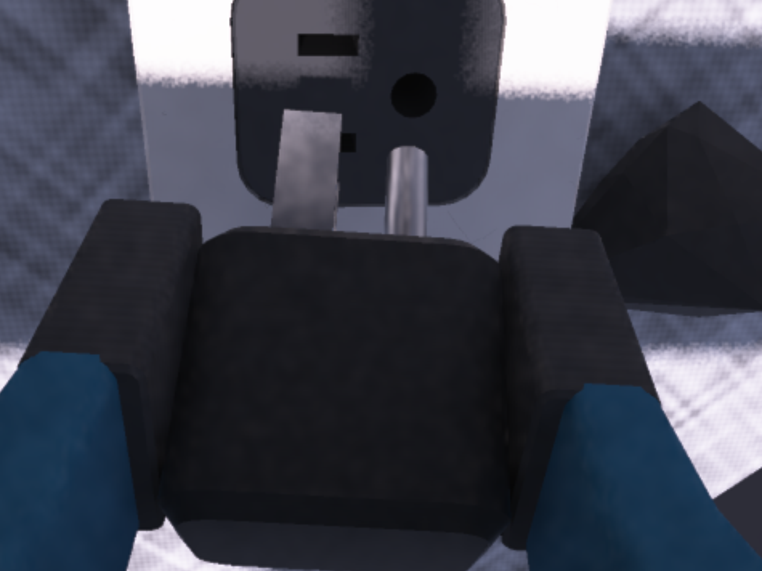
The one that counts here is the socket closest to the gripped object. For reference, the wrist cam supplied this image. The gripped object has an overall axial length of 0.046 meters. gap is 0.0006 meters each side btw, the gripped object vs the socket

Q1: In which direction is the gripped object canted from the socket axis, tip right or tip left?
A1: right

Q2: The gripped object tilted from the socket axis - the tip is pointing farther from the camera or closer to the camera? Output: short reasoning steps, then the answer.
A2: Tip at (357,152)
30 mm back along its center line: (342,391)
If it were straight, that would be at (389,287)
The difference has a component of 114.7 px farther from the camera
At about 8.66 px/mm, that's 114.7 / 8.66 = 13.2 mm
Its rear end leans asin(13.2 / 30) = 26° that way, so its tip points closer to the camera
Final answer: closer

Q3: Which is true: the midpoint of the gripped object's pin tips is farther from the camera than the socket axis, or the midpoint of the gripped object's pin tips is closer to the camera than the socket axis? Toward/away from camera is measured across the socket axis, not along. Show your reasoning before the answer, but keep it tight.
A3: Tip at (357,152), socket at (368,95)
Gap along the axis ≈ 11.5 mm
Pushed straight in, it lands at (349,117)
Its miss has a component of 15.8 px farther from the camera
Scale that way ≈ 7.5 px/mm
Offset = 15.8 / 7.5 = 2.1 mm
Final answer: farther

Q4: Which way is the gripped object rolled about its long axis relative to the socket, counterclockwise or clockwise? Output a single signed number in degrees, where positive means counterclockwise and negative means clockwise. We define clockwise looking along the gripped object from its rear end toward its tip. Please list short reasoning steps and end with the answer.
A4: Across its tip, its midline runs from (287,147) to (427,157)
Matched to the socket, that would run from (287,147) to (427,157)
So it's rolled about 0°
Final answer: 0
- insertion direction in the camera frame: [-0.11, -0.53, 0.84]
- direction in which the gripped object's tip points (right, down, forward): [0.04, -0.88, 0.48]
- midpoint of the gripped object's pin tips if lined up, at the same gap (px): (378,129)
